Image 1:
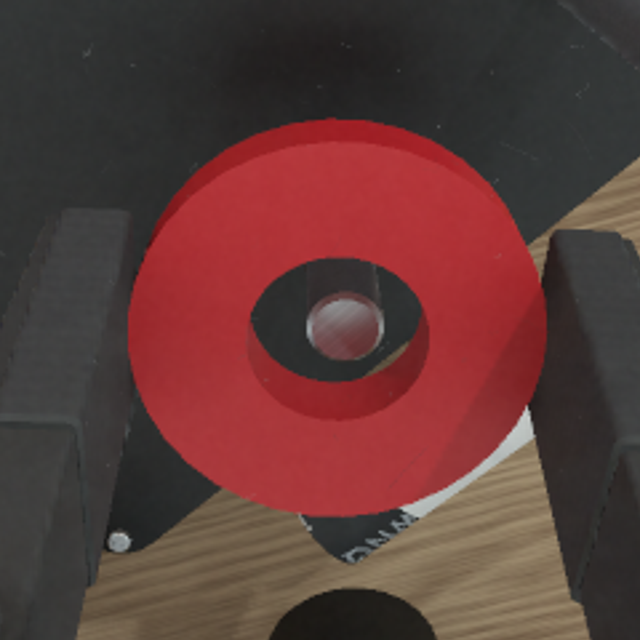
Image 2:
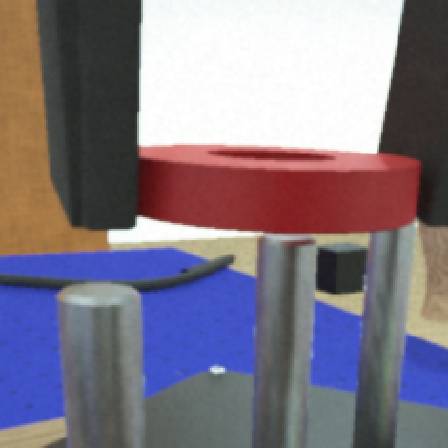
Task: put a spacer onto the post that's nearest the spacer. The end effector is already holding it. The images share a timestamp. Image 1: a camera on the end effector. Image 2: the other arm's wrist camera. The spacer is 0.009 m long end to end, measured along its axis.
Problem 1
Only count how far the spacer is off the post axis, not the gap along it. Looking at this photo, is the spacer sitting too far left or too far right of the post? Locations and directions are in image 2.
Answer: It's sitting too far left.
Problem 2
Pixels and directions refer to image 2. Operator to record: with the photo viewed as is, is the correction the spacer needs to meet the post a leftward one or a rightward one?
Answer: Rightward
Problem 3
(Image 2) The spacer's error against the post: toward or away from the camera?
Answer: Away
